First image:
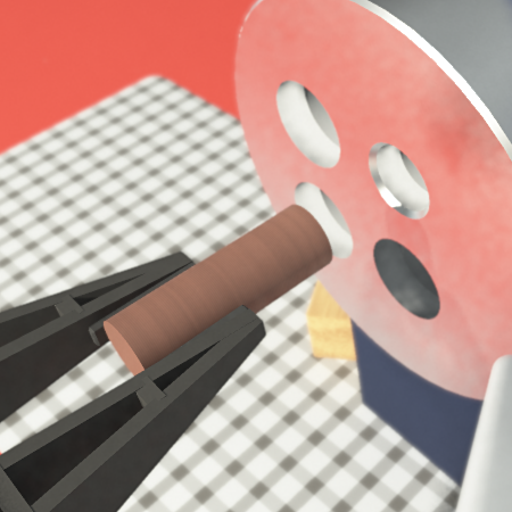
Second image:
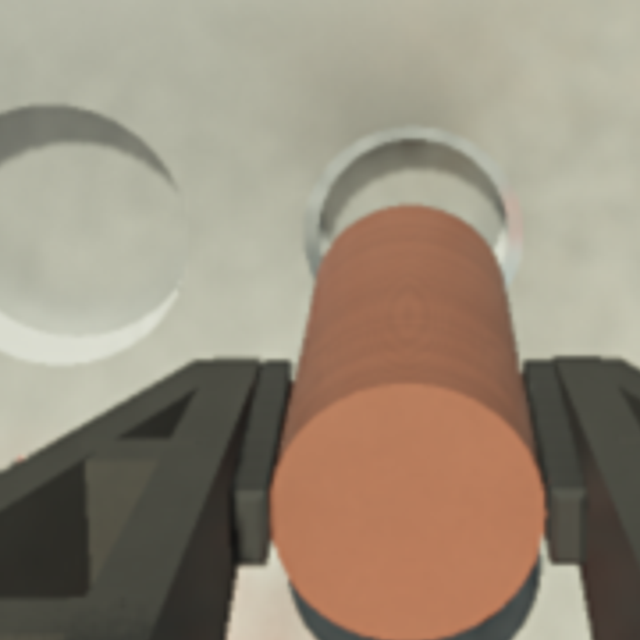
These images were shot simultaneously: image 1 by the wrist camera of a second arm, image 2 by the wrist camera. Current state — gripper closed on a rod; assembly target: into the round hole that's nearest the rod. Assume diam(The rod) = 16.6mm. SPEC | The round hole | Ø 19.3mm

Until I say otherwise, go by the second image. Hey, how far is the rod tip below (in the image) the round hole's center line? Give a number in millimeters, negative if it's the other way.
-1.2

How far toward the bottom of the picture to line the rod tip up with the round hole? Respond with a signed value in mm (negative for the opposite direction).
1.2

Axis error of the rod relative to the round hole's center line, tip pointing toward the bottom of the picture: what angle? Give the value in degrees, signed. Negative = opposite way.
0

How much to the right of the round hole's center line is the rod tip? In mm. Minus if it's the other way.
-0.4
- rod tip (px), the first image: (309, 234)
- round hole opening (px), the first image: (398, 181)
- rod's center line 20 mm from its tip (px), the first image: (240, 280)
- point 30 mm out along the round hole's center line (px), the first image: (306, 242)
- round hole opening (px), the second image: (413, 235)
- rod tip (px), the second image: (410, 298)
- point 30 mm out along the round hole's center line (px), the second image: (414, 317)
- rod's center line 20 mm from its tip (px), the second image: (409, 370)
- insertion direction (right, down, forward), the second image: [-0.01, -0.24, 0.97]
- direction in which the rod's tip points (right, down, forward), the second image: [0.00, -0.24, 0.97]
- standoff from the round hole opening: 28.5 mm
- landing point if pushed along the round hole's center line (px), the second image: (409, 223)
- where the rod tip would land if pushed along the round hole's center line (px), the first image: (396, 177)
